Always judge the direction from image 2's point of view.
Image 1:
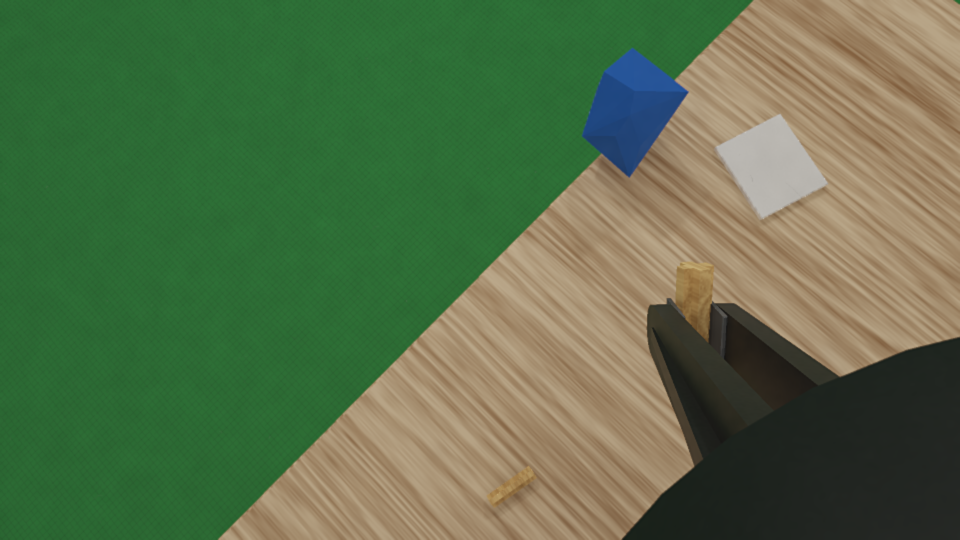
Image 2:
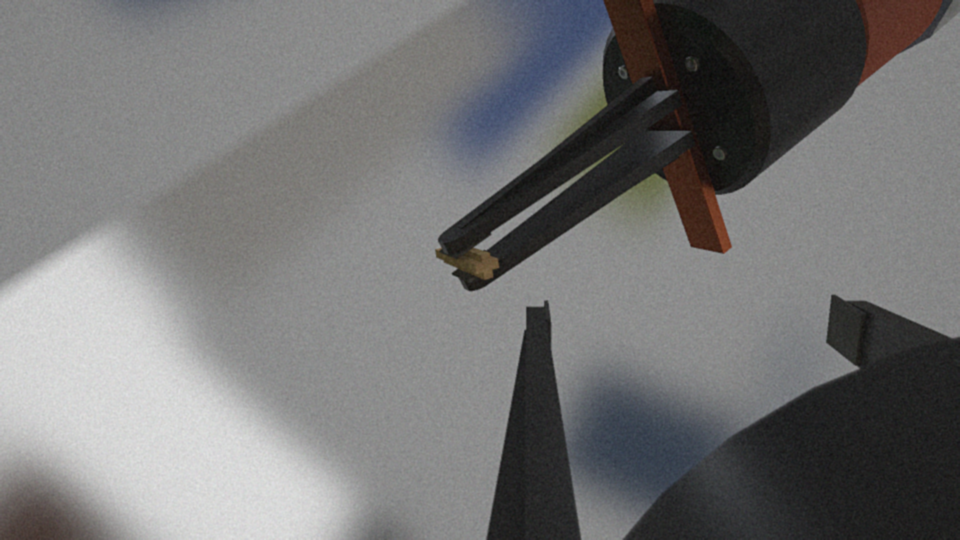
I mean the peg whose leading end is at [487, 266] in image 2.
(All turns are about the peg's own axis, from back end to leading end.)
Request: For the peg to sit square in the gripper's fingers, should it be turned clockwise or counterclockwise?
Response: counterclockwise
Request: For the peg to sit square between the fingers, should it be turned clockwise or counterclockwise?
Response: counterclockwise
